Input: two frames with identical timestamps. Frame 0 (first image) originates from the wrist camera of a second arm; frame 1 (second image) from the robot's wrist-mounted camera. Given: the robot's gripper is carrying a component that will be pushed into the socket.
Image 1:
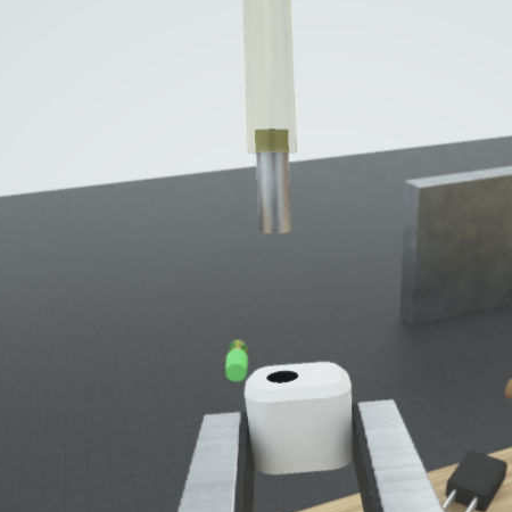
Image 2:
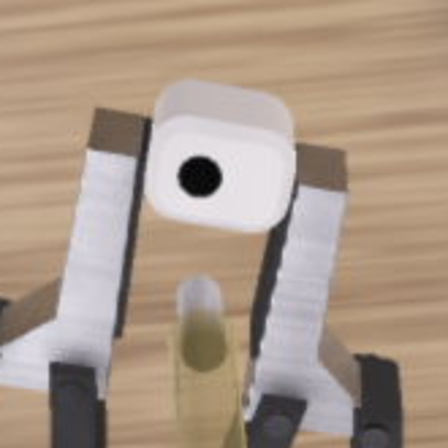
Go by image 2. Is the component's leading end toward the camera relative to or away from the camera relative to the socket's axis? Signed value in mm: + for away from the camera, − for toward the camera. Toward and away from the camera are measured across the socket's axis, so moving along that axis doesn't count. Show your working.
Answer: Image 2: leading end at [198, 294], socket at [199, 177]
Image 1: leading end at [275, 231], socket at [282, 376]
Let g be the gap along the axis, d the offset away from image 2's camera, and s the offset to the right in image 2
s ≈ 0.6 mm
In image 2 it looks 13.0 mm out along the axis: 0.37 g + 0.93 d = 13.0
In image 1 it looks 22.2 mm out along the axis: 0.92 g - 0.38 d + 0.03 s = 22.2
Solving: g = 25.7 mm, d = 3.8 mm
Answer: 3.8
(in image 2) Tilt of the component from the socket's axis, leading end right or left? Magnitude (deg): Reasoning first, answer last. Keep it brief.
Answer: Leading end at [198, 294]
30 mm back along its center line: [210, 428]
If it were straight, that would be at [191, 437]
The difference has a component of 18.2 px right
At about 10.62 px/mm, that's 18.2 / 10.62 = 1.7 mm
Its back end leans asin(1.7 / 30) = 3° that way, so its leading end points left
Answer: Left, 3°
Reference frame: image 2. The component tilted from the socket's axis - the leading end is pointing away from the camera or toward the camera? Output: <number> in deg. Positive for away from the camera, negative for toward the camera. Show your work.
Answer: If it were straight, the component would be seen about 26° from end-on
It's seen about 25° from end-on
Its back end leans 26 - 25 = 1° toward the camera, so its leading end points away from the camera
Answer: 1
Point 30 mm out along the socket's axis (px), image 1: [266, 200]
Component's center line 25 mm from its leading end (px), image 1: [268, 41]
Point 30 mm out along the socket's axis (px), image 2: [194, 280]
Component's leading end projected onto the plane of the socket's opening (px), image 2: [203, 205]
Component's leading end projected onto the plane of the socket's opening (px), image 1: [288, 384]
